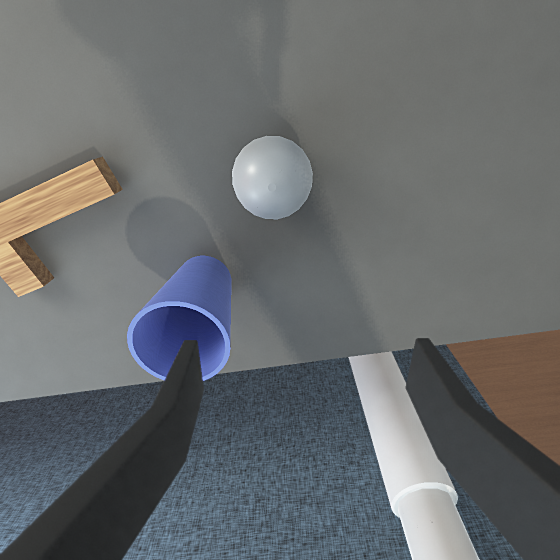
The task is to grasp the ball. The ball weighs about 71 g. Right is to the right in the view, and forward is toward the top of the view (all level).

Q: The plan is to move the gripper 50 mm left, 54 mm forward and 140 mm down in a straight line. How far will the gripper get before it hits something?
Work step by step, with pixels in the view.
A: Path of the gripper's tip: (305, 365) to (214, 154)
Height above the table: 205 mm to 65 mm
Nothing is in the way.
Answer: All the way
